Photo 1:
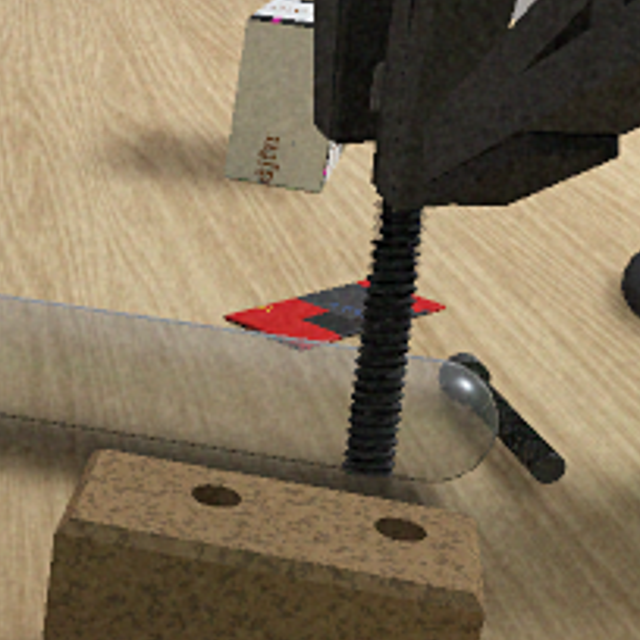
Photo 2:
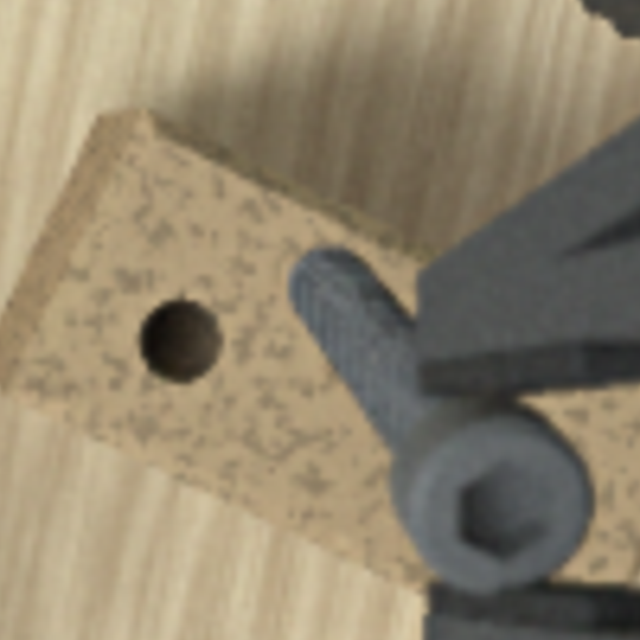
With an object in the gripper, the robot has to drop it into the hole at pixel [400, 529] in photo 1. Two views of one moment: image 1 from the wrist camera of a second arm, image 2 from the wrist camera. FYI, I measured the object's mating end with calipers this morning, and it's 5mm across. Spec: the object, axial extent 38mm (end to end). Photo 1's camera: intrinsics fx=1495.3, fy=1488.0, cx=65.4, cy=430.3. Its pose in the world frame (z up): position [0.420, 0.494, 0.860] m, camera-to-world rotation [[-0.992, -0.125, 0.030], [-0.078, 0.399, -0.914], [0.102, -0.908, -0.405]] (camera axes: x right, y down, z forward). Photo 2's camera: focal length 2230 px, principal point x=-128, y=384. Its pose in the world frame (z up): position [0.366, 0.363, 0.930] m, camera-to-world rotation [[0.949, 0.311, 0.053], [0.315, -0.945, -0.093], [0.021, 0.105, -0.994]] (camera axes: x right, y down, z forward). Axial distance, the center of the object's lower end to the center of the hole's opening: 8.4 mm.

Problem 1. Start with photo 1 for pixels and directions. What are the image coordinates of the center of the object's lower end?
x=367, y=473

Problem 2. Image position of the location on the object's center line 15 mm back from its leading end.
x=387, y=316

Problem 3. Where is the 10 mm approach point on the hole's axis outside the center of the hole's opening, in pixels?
x=419, y=439

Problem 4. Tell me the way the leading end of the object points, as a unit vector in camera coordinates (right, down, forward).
[-0.08, 0.97, 0.23]

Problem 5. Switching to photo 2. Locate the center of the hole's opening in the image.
x=180, y=341

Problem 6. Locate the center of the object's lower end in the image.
x=327, y=284

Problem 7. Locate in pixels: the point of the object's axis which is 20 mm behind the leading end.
x=407, y=386

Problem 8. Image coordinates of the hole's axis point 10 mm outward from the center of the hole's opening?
x=208, y=356

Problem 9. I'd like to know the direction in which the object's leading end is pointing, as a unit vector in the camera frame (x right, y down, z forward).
[0.00, -0.29, 0.96]

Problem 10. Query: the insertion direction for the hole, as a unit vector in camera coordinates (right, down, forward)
[-0.02, -0.10, 0.99]

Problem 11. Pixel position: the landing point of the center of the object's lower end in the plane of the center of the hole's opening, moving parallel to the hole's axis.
x=297, y=276

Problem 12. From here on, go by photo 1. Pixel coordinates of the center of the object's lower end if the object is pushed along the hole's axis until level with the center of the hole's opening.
x=351, y=550

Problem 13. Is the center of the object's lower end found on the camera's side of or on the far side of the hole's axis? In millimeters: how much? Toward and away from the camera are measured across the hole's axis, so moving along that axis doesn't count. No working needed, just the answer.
7 mm to the camera's side

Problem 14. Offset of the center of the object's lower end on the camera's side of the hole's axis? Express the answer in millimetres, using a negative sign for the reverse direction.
+7

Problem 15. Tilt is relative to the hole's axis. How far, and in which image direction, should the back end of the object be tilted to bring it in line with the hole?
4° to the right

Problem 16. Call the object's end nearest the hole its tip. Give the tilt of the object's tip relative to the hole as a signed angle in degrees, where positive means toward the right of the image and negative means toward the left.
+4°

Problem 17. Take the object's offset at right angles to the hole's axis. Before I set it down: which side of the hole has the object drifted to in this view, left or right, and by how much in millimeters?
Left, 4 millimeters

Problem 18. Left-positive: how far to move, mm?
-4 mm

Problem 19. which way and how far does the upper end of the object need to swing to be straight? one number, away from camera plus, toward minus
-10°

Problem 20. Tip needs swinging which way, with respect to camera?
Away from the camera.
